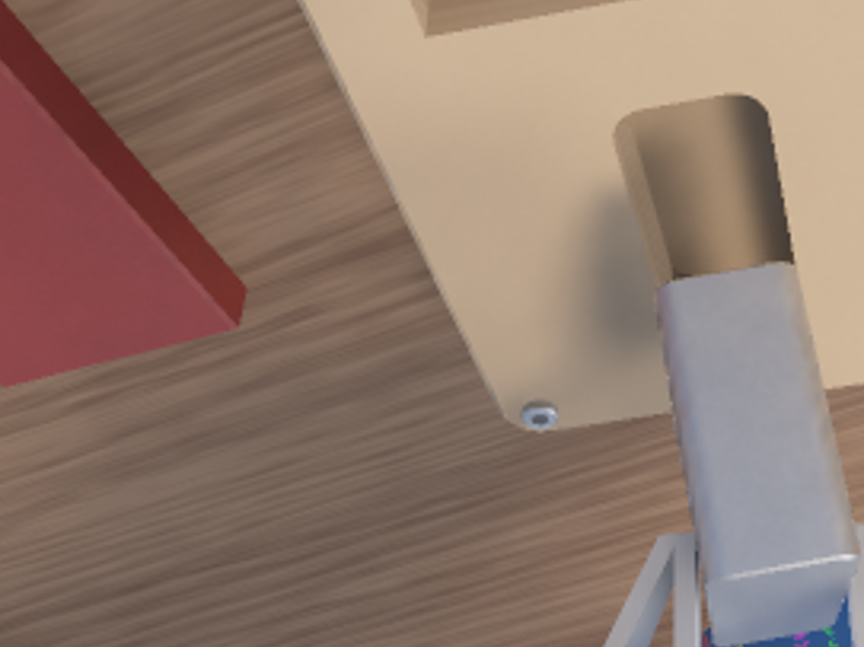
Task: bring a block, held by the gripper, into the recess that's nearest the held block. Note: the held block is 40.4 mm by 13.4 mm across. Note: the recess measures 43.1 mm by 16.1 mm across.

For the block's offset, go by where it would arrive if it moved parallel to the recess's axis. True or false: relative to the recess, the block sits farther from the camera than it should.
False

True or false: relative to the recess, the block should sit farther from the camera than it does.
True

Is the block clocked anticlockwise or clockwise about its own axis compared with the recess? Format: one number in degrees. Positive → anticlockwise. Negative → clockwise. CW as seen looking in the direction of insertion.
-6

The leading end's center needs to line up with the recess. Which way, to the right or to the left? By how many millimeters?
0 mm

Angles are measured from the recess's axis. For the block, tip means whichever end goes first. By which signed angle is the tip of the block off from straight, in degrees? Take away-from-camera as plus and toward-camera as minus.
-19°

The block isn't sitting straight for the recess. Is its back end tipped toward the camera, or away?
Away

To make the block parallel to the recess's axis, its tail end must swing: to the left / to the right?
Left

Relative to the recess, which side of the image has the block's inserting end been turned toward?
Left

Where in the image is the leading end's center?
x=727, y=346

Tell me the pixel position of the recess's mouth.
x=718, y=245

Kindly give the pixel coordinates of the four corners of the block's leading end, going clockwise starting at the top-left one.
x=650, y=282, x=798, y=256, x=785, y=395, x=672, y=415

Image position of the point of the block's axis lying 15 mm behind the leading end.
x=754, y=485

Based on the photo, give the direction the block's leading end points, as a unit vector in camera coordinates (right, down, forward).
[-0.17, -0.91, 0.37]

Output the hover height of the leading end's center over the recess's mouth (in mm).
16 mm

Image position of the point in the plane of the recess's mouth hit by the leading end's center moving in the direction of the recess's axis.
x=716, y=236
